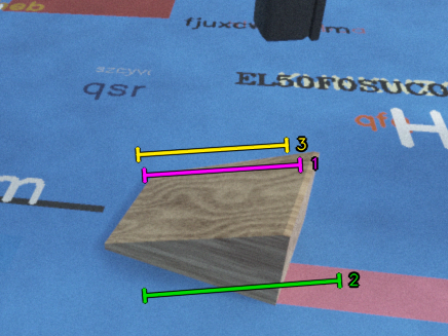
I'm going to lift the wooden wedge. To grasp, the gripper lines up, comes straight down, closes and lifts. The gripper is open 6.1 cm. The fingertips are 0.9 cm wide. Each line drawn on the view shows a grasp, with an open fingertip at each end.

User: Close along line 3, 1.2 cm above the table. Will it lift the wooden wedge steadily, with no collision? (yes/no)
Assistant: no
